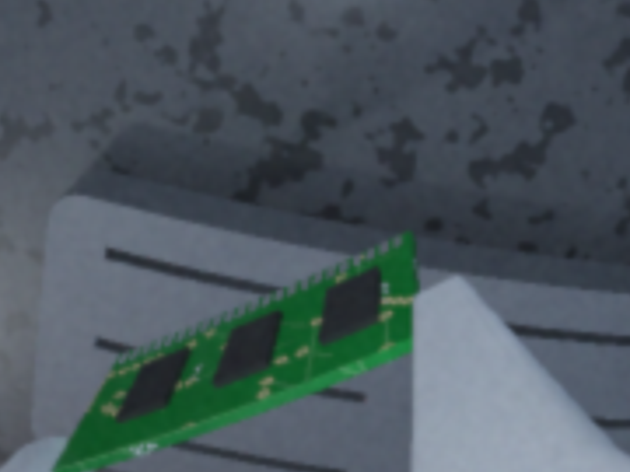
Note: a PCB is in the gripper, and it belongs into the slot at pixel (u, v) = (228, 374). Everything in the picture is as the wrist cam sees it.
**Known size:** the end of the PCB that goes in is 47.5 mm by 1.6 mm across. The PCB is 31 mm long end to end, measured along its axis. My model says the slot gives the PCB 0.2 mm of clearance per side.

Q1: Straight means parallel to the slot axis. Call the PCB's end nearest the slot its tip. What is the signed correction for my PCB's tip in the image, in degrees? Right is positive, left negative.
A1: -3°
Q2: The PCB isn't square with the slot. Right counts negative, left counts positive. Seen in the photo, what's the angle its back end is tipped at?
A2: 3°
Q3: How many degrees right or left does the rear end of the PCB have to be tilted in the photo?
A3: 3° right.
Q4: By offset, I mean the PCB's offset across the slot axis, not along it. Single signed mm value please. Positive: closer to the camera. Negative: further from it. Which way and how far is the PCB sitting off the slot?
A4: 27.1
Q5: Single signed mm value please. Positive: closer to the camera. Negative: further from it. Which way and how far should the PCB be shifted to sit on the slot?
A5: -27.1
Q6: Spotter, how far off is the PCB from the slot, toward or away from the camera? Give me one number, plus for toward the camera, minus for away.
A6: +27.1 mm
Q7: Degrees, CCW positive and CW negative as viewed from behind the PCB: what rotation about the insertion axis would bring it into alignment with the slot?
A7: -39°
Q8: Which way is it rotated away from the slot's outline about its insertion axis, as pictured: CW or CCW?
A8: CCW
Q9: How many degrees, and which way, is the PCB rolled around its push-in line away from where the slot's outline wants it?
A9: 39° counterclockwise.
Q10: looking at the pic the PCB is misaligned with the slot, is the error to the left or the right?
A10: to the right
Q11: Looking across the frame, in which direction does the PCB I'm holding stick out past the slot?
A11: To the right.
